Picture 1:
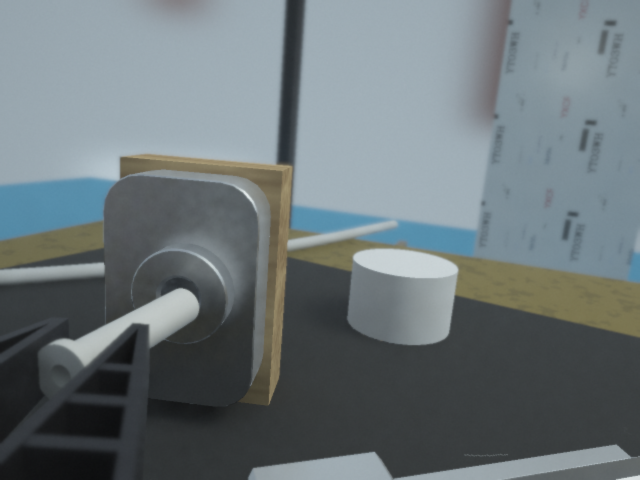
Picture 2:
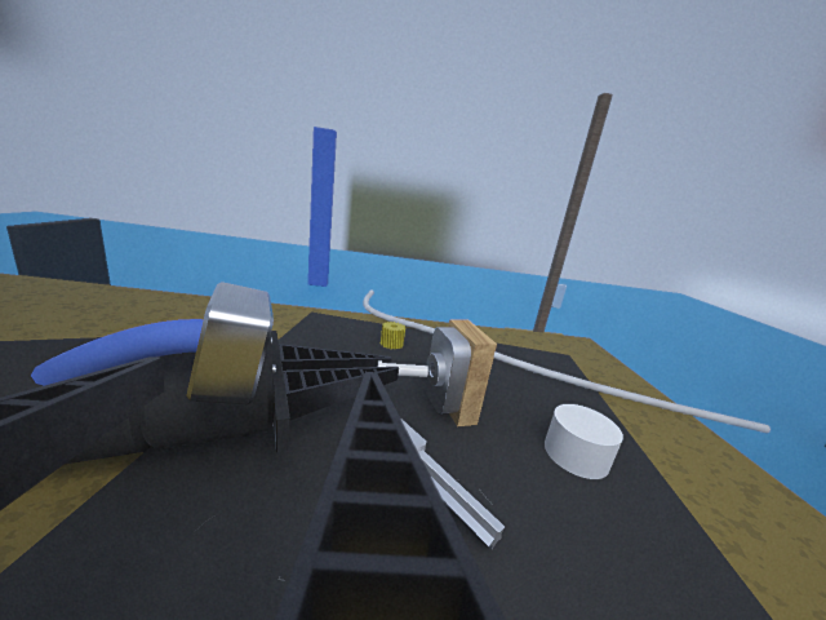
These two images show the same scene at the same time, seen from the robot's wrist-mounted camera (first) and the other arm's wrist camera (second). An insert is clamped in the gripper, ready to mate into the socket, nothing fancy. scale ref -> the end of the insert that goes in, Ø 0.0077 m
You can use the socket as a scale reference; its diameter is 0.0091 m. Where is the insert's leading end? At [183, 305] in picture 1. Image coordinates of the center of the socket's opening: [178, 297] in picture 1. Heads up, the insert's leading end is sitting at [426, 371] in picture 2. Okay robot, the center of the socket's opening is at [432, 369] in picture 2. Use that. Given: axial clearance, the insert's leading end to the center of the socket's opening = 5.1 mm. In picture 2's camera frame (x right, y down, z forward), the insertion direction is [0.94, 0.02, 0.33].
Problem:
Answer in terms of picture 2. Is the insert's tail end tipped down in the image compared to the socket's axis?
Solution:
no
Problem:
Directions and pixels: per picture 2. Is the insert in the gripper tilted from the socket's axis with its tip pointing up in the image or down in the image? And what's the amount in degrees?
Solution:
down, 6 deg
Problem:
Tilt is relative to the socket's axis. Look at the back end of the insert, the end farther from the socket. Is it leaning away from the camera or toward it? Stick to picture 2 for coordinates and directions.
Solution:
Away
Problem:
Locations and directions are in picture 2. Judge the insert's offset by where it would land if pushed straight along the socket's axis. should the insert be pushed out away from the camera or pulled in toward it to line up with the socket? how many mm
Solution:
pushed out away from the camera, 3 mm
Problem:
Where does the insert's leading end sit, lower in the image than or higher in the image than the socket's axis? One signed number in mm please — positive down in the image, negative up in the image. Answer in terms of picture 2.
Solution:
1
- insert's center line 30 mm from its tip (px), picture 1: [79, 365]
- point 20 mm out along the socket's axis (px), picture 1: [138, 333]
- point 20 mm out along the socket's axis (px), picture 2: [405, 370]
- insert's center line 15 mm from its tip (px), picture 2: [405, 370]
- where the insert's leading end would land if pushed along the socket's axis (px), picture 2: [433, 371]
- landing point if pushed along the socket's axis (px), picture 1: [191, 297]
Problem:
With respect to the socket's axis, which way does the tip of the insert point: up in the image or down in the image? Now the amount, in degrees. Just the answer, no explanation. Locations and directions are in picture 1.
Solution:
down, 1 deg
